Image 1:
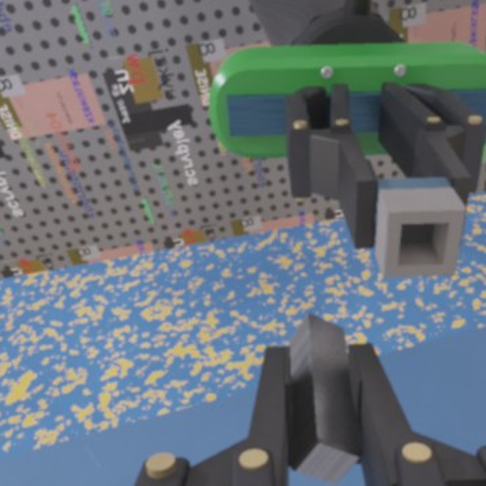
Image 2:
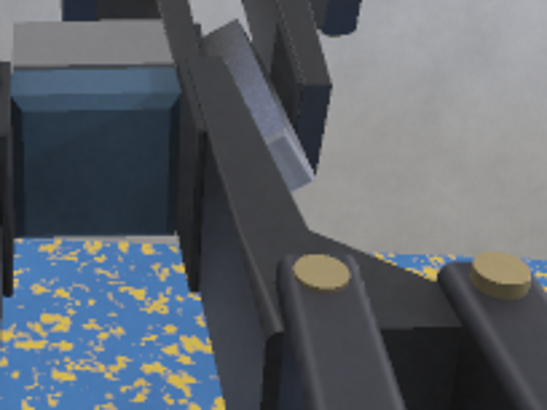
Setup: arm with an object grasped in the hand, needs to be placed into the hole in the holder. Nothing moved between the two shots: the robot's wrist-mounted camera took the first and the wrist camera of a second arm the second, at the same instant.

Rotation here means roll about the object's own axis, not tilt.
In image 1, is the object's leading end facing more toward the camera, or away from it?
away

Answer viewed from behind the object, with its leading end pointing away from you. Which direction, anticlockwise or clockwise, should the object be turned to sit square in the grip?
anticlockwise

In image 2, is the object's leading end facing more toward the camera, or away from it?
toward

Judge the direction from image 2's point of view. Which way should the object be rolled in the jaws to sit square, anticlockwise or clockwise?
clockwise
